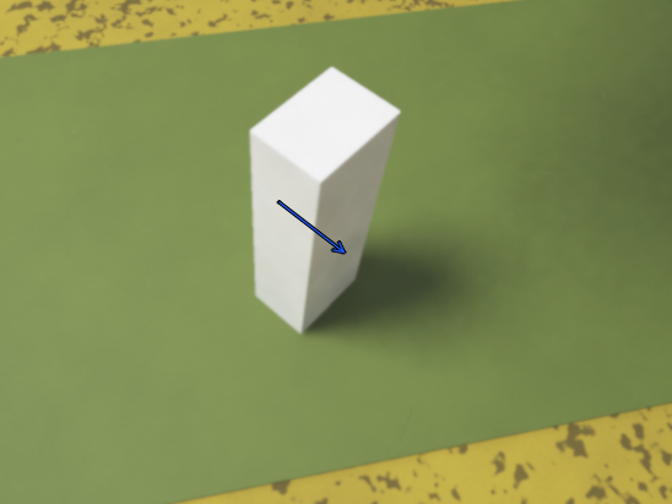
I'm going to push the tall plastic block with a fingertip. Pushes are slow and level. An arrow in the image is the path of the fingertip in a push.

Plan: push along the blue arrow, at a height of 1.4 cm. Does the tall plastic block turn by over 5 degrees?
Yes

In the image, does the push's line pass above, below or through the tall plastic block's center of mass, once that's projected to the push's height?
Above it

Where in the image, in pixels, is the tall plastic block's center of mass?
(313, 221)
